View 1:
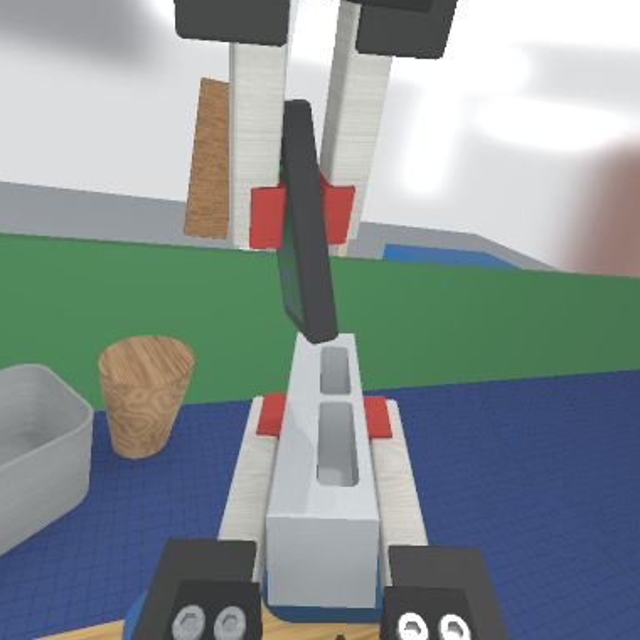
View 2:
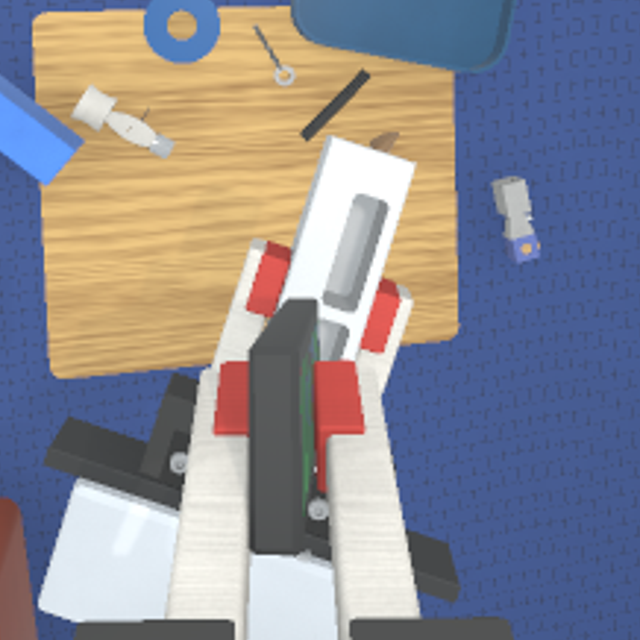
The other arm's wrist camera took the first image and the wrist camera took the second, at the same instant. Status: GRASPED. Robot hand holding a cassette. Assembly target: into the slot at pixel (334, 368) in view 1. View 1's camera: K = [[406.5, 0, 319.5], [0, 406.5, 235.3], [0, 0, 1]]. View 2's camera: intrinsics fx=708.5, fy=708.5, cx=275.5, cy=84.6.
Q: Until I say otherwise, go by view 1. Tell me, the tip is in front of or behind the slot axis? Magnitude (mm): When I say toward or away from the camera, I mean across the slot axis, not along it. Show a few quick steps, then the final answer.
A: View 1: tip at [309, 326], slot at [334, 368]
View 2: tip at [302, 364], slot at [355, 253]
Let g be the gap along the axis, d the offset away from view 1's camera, and s the offset to the right in view 1
s ≈ -8.6 mm
In view 1 it looks 11.5 mm out along the axis: 0.86 g + 0.51 d + 0.02 s = 11.5
In view 2 it looks 17.5 mm out along the axis: 0.21 g - 0.69 d + 0.69 s = 17.5
Solving: g = 28.6 mm, d = -25.3 mm
Answer: 25.3 mm in front

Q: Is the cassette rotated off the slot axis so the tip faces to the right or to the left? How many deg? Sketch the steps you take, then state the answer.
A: Tip at [309, 326]
50 mm back along its center line: [287, 155]
If it were straight, that would be at [310, 153]
The difference has a component of 24.5 px to the left
At about 3.63 px/mm, that's 24.5 / 3.63 = 6.7 mm
Its rear end leans asin(6.7 / 50) = 8° that way, so its tip points to the right
Answer: 8° right

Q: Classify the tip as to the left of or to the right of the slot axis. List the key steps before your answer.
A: Tip at [309, 326], slot at [334, 368]
Gap along the axis ≈ 28.2 mm
Pushed straight in, it lands at [308, 410]
Its miss has a component of 25.3 px to the left
Scale that way ≈ 2.94 px/mm
Offset = 25.3 / 2.94 = 8.6 mm
Answer: left

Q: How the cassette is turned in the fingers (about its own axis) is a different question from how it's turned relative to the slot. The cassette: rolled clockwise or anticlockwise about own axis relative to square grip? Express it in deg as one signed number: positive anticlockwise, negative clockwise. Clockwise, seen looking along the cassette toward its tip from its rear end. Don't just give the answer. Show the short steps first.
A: Across its tip, its midline runs from [299, 328] to [318, 324]
Square in the fingers, that would run from [299, 328] to [318, 324]
So it's rolled about 0°
Answer: 0

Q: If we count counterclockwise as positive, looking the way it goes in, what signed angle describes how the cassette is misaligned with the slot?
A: 19°

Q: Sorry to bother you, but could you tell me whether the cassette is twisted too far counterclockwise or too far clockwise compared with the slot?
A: Counterclockwise

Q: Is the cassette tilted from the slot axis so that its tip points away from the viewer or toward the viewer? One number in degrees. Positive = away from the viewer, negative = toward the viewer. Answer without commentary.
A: -5
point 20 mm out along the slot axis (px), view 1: [335, 317]
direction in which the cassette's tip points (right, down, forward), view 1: [0.12, 0.98, 0.12]
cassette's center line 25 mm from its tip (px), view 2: [293, 390]
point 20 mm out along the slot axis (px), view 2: [363, 268]
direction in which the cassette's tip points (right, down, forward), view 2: [0.11, 0.16, 0.98]
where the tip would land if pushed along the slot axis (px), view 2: [300, 328]

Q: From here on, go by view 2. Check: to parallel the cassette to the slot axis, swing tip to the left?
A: yes
